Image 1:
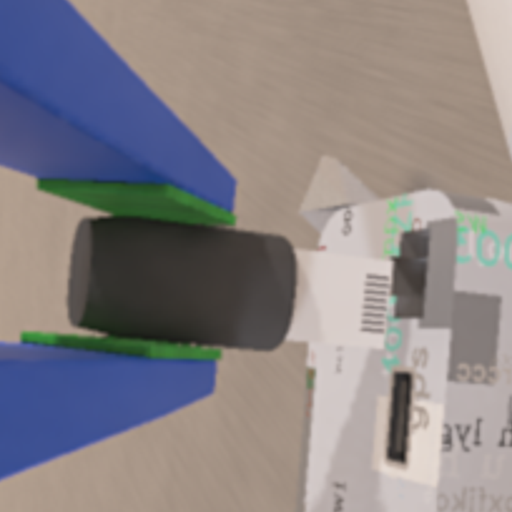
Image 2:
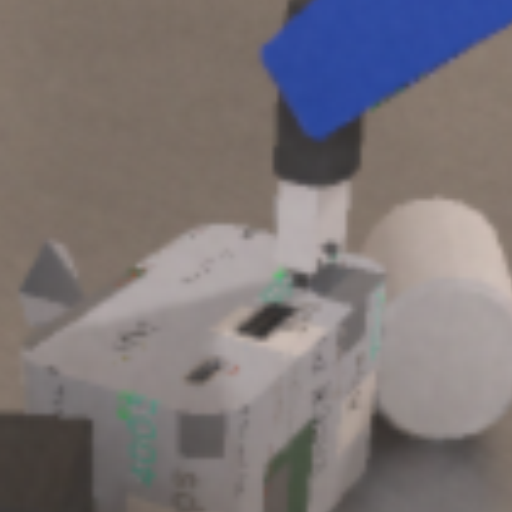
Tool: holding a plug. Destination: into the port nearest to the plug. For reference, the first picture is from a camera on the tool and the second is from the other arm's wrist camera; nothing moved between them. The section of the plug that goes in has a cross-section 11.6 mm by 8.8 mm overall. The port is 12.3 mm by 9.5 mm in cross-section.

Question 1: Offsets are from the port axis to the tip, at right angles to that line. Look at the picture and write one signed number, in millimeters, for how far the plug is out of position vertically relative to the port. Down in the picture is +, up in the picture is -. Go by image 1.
+5 mm

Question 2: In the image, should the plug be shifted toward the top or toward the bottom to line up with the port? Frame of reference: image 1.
Toward the top

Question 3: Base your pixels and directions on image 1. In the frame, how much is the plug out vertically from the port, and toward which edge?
5 mm, toward the bottom edge
